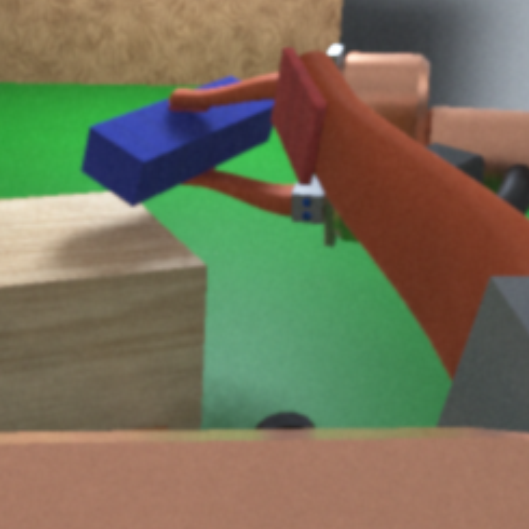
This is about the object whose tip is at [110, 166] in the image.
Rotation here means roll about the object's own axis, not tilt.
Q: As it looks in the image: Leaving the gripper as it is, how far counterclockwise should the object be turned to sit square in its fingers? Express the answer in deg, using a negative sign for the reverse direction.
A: 19

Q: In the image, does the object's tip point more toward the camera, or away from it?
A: toward
